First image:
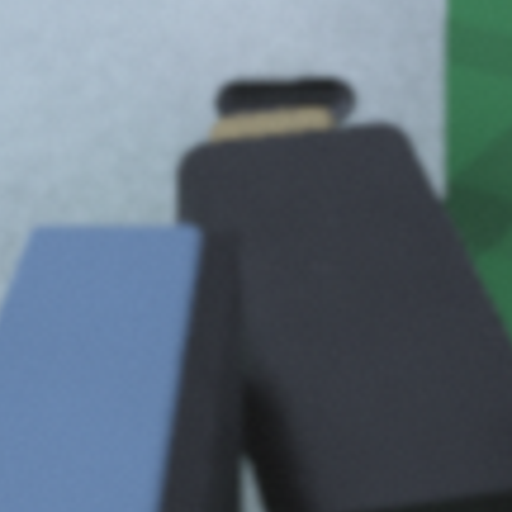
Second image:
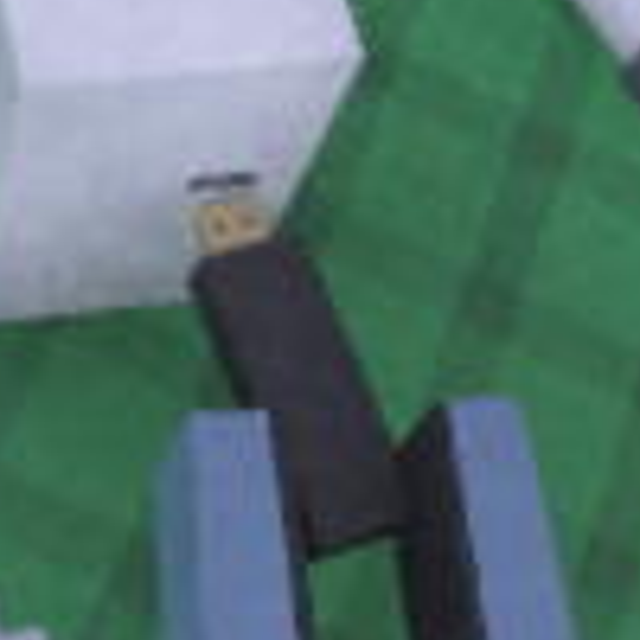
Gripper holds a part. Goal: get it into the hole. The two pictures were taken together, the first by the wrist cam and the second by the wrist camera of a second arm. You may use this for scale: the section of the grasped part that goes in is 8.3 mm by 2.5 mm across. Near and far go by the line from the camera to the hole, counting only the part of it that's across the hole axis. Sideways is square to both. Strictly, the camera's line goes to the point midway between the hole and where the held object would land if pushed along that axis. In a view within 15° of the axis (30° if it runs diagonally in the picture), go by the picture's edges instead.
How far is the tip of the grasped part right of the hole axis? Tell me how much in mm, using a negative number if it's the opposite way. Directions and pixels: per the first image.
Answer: -1.0
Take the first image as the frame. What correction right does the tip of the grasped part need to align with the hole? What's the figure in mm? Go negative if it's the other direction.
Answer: +1.0
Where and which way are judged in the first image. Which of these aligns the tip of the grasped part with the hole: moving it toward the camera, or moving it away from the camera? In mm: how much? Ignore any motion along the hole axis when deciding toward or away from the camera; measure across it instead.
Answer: toward, 0.3 mm
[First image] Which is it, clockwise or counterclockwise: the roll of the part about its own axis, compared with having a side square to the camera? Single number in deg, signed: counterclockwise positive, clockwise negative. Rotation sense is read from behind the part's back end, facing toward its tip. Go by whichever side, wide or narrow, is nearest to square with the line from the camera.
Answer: -19
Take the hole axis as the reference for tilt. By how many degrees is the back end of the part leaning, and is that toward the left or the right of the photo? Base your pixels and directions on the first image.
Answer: 10°, toward the right.
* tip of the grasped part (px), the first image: [271, 129]
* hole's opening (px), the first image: [285, 101]
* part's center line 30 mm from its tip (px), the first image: [380, 397]
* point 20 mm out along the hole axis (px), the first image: [294, 266]
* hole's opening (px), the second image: [223, 181]
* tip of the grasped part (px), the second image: [220, 205]
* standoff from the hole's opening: 3.0 mm
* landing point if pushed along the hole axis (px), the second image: [215, 183]
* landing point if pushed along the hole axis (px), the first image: [270, 106]
